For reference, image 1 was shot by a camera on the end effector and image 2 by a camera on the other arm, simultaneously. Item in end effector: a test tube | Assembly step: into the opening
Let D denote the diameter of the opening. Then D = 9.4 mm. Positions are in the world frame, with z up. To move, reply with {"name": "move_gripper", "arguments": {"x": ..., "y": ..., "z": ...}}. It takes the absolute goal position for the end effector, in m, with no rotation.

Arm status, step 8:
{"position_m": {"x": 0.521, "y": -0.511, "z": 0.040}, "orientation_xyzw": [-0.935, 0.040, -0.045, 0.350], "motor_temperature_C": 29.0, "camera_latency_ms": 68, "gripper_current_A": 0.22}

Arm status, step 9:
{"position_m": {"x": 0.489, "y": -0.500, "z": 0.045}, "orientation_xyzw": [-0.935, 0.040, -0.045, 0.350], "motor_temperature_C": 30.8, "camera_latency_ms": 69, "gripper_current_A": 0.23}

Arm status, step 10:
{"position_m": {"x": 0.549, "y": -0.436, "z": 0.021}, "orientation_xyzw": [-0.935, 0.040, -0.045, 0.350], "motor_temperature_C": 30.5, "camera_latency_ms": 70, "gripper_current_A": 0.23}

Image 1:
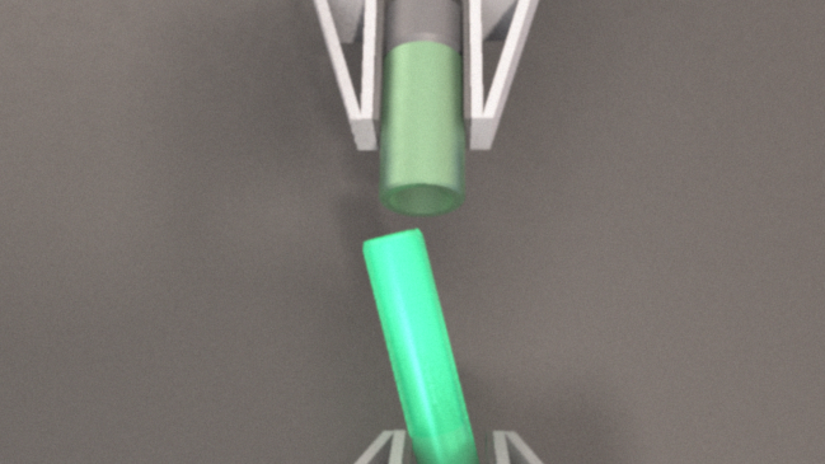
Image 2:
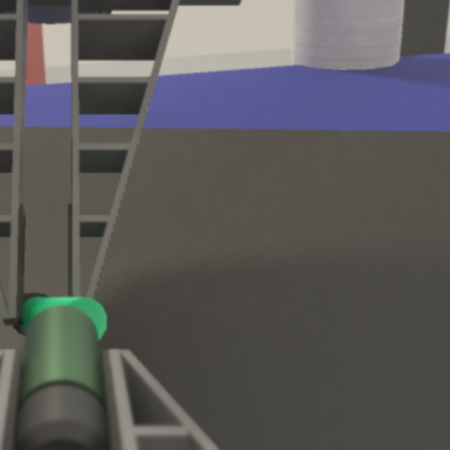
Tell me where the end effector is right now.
{"x": 0.549, "y": -0.436, "z": 0.021}
